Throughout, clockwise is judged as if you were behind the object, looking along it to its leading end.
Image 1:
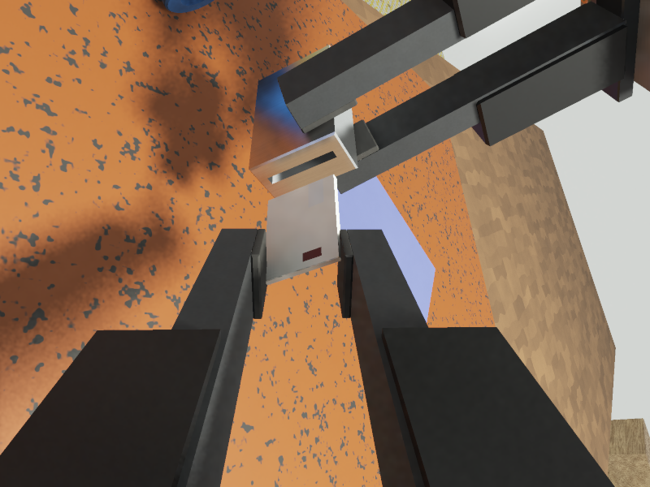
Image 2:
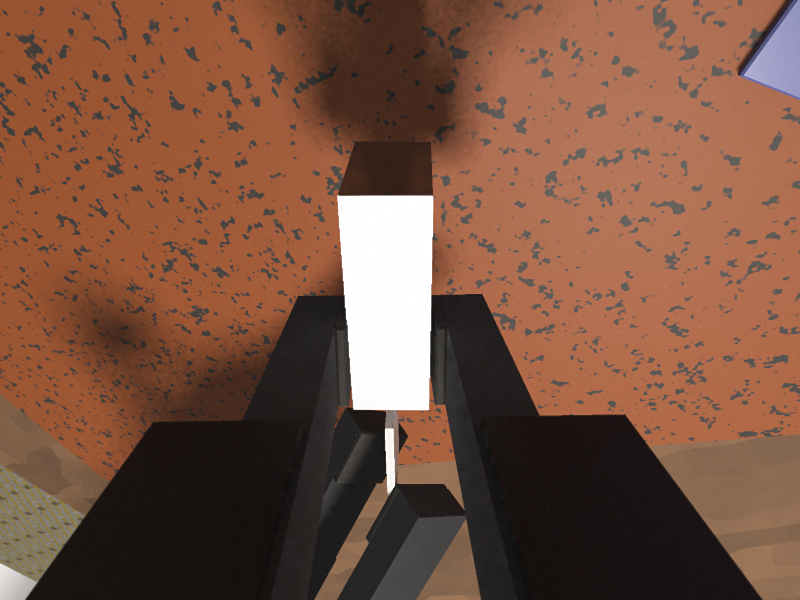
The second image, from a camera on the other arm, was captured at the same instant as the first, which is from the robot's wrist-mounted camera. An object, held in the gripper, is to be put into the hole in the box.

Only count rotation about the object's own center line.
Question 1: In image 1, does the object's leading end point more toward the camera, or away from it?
Away
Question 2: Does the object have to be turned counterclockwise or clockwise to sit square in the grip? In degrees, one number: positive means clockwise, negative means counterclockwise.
30
